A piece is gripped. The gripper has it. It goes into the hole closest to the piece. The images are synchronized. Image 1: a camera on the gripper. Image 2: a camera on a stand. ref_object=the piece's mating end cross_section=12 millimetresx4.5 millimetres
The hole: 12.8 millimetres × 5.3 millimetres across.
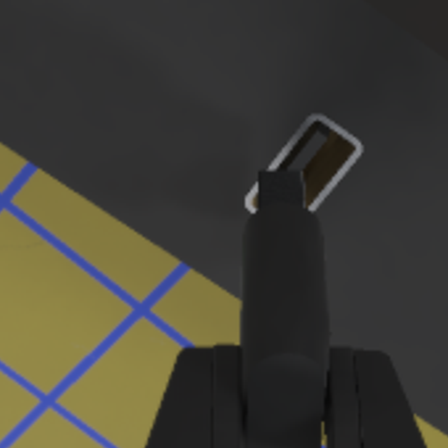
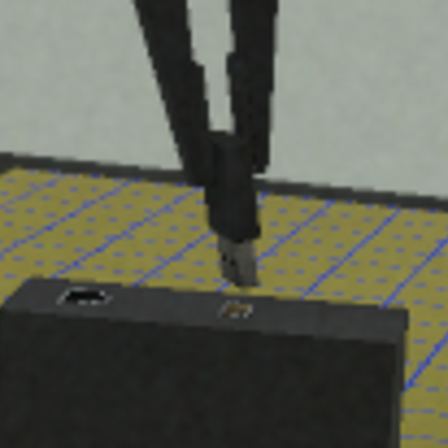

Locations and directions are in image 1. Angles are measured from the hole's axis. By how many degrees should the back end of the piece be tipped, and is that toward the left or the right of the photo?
10°, toward the left.

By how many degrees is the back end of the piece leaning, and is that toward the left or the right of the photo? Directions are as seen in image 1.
10°, toward the right.

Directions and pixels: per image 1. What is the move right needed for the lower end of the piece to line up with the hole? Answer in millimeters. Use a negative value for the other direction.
0.8

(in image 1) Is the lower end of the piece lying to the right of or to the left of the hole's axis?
Left

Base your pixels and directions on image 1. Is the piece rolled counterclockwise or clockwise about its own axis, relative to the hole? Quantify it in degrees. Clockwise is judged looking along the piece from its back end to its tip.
Counterclockwise, 31 degrees

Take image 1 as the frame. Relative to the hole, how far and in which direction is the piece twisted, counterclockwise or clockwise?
It's twisted 31° counterclockwise.

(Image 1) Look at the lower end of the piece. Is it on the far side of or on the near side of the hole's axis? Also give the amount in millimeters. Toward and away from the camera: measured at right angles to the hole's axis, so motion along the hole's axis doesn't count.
Far side, 2.1 mm

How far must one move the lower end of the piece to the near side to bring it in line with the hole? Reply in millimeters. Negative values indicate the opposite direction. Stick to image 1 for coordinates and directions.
2.1

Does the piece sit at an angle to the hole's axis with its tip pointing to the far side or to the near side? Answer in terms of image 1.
Far side

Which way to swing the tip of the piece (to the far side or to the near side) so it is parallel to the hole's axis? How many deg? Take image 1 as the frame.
Near side, 4 degrees
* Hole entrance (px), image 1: (302,175)
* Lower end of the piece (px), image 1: (278,221)
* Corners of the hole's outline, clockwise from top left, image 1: (316,117), (358,147), (289,230), (248,203)
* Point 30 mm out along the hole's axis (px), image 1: (245,345)
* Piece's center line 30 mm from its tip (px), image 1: (283,398)
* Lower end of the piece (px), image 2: (239,281)
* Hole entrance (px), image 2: (236,310)
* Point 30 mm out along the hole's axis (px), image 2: (244,182)
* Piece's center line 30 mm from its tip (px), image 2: (226,157)
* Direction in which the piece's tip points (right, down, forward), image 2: [0.09, 0.97, 0.24]
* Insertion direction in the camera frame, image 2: [-0.07, 0.99, 0.13]
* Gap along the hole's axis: 6.2 mm
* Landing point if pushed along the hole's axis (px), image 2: (238,308)
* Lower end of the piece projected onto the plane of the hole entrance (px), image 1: (289,190)
